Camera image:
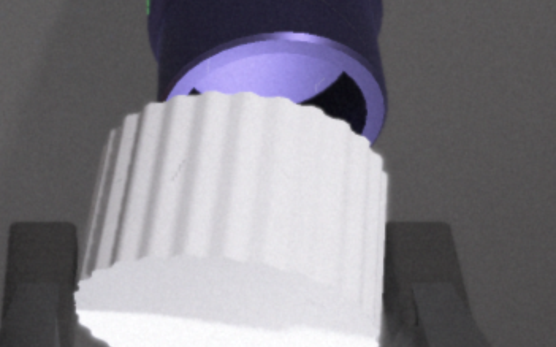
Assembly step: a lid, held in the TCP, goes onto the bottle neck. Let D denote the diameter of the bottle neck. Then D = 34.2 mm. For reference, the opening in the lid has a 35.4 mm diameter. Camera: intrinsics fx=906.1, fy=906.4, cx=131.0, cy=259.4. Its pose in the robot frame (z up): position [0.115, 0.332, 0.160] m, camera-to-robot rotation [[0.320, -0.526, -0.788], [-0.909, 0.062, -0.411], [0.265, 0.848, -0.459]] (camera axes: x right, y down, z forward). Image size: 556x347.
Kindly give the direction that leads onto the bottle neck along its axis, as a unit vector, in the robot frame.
[0.00, -0.31, -0.95]
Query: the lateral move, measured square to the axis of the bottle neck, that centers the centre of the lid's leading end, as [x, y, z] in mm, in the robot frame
[2.1, -4.2, 1.4]
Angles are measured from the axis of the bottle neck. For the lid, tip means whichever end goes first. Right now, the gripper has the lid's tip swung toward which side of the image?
Right
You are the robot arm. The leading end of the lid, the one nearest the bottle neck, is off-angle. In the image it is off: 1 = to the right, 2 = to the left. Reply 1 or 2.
1
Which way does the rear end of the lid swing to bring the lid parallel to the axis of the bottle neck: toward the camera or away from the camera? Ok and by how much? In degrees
toward, 6 degrees
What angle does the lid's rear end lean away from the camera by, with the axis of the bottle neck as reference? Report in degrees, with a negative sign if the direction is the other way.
6
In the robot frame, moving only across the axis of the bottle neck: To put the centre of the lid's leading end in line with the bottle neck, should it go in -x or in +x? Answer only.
+x
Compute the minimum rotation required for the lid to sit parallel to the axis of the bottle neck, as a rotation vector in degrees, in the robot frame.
[5, 9, -3]
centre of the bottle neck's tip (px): (271, 123)
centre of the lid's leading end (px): (240, 179)
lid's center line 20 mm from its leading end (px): (224, 305)
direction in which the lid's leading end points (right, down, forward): [0.16, -0.88, 0.44]
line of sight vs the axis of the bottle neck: 47 degrees
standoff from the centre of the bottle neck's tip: 10.4 mm
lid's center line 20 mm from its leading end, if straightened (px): (246, 298)
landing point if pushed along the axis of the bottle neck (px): (238, 125)
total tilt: 11 degrees
